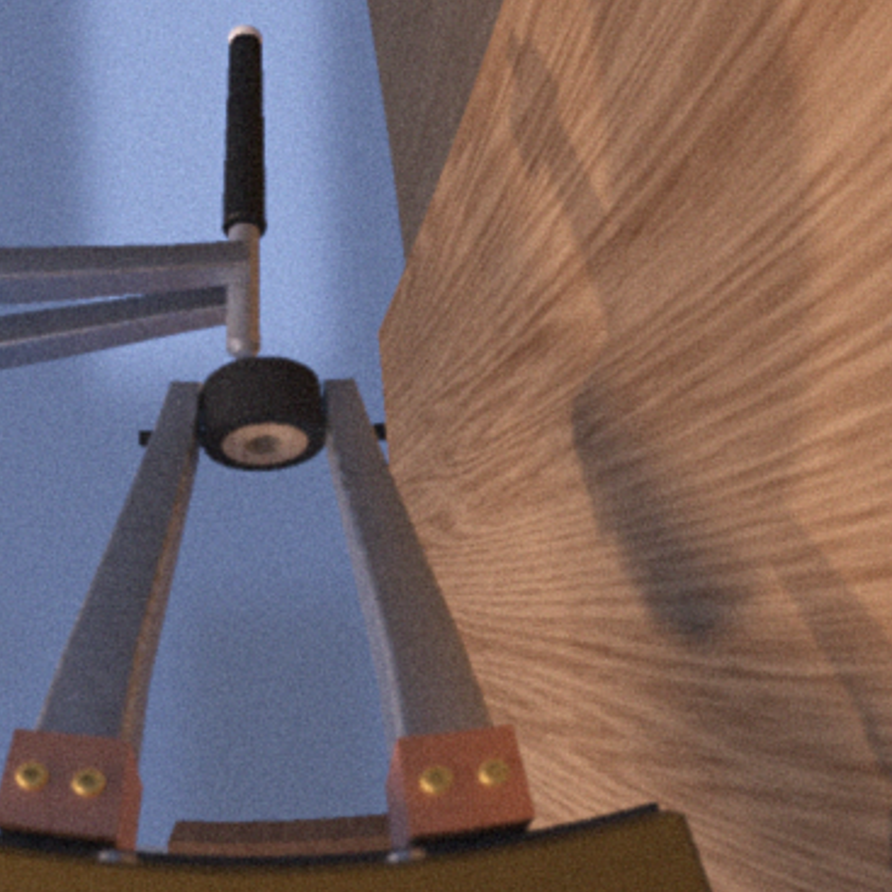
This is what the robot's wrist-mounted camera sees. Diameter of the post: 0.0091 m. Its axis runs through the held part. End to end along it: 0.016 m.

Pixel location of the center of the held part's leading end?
[261, 386]
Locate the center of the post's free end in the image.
[243, 355]
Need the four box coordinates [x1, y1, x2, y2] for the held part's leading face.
[202, 353, 319, 416]
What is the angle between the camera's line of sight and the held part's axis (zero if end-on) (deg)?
58°
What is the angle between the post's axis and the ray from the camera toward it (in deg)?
55°
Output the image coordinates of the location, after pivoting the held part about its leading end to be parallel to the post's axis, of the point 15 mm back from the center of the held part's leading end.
[261, 439]
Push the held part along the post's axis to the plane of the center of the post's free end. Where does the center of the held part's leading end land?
[260, 348]
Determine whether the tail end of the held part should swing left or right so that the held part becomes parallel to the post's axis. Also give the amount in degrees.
Left, 3°
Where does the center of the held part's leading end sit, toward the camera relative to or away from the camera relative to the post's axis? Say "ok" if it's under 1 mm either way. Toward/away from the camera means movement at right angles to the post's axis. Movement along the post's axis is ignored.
Toward
